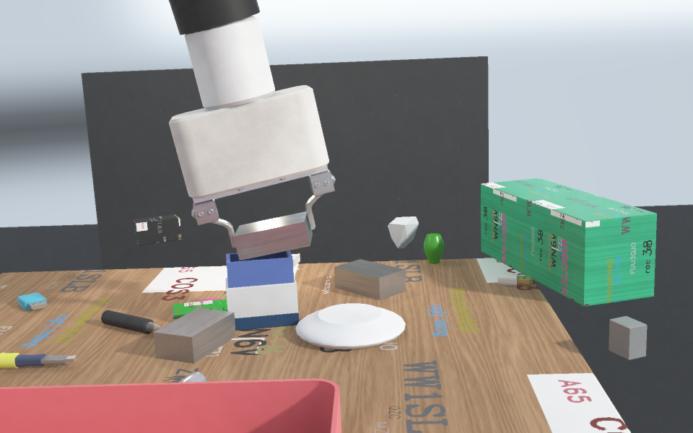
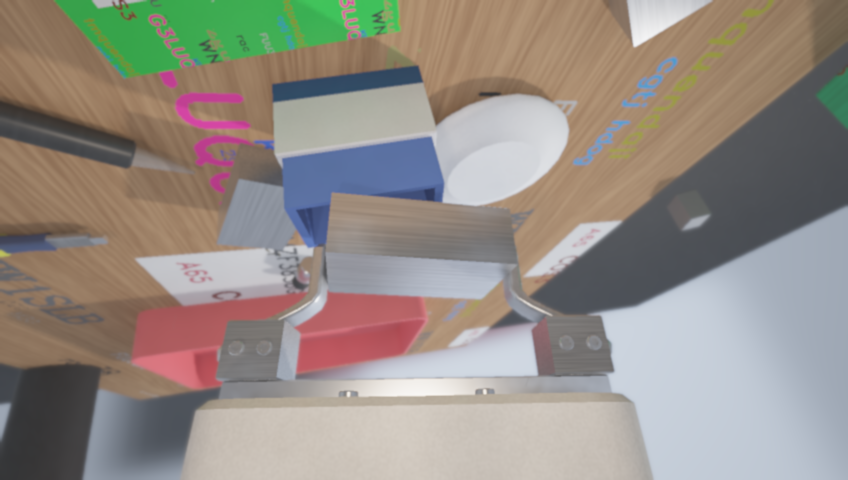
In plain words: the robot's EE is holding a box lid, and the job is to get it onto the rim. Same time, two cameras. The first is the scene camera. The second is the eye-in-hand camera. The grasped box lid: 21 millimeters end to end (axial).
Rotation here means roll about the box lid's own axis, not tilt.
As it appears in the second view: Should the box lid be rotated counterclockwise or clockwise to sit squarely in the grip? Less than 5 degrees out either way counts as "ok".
counterclockwise

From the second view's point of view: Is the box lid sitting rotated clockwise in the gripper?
yes
